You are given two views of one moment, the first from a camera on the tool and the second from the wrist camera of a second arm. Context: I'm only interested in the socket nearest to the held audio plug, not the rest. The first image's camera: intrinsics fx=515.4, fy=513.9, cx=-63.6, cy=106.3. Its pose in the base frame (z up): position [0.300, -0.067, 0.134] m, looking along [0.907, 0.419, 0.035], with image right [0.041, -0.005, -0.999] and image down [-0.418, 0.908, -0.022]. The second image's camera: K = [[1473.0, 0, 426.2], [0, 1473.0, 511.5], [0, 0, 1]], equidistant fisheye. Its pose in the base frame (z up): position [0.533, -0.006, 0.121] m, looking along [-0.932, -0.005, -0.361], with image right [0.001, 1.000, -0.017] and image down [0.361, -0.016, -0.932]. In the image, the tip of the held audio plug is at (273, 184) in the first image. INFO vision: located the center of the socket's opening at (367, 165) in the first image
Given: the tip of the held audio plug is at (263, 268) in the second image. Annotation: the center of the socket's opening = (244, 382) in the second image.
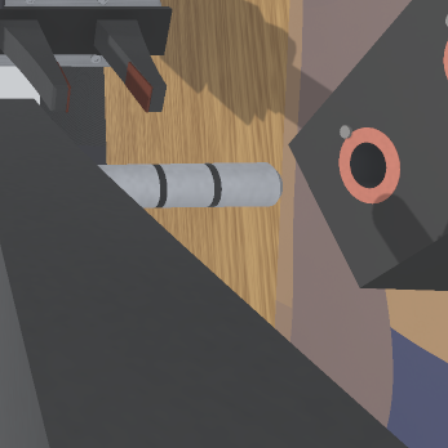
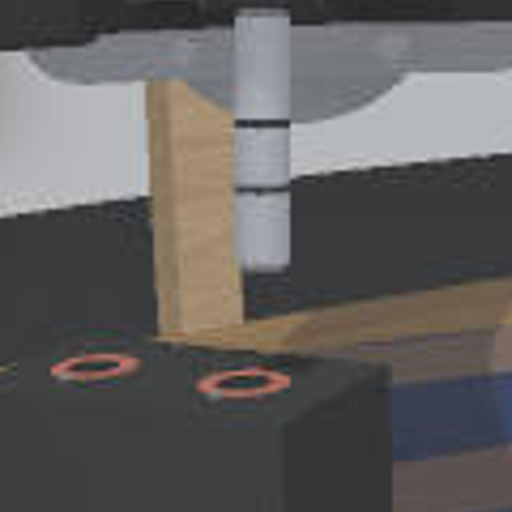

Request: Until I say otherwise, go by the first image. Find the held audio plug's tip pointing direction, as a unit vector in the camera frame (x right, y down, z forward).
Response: [1.00, -0.02, -0.03]

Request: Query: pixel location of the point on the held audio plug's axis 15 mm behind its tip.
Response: (168, 185)

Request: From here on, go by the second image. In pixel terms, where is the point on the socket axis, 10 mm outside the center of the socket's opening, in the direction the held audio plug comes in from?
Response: (239, 300)

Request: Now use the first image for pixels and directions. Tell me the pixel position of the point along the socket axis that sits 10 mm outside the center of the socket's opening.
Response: (296, 163)

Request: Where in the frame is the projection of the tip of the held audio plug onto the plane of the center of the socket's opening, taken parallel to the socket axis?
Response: (367, 186)

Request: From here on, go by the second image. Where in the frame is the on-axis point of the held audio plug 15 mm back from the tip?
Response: (262, 139)

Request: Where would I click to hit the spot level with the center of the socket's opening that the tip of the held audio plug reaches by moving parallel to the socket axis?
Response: (268, 379)

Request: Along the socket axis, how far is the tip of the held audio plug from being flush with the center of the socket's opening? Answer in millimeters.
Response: 13 mm

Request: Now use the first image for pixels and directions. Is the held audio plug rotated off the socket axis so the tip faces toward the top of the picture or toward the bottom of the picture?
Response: Up

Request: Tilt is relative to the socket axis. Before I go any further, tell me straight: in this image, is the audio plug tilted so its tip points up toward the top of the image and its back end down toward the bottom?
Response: Yes
